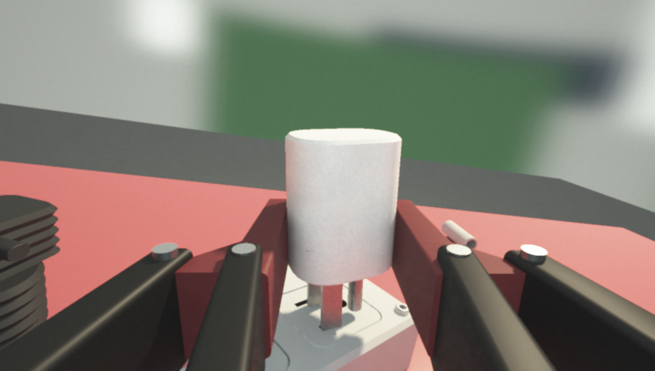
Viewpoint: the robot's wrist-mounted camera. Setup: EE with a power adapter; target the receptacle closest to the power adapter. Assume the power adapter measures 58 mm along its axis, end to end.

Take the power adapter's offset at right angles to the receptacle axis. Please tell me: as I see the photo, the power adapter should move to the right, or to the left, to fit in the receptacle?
To the left
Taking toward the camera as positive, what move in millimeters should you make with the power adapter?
-2.9 mm
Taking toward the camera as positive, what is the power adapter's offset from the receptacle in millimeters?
2.9 mm
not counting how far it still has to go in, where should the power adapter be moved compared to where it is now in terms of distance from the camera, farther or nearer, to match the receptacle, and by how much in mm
farther, 2.9 mm
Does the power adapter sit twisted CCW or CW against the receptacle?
It sits twisted 20° CW.
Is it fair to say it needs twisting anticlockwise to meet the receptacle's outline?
Yes
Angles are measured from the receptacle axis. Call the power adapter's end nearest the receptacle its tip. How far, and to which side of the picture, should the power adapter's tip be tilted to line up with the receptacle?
8° to the left
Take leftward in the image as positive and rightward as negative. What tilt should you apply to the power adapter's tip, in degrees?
8°
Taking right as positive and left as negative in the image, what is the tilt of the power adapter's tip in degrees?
8°
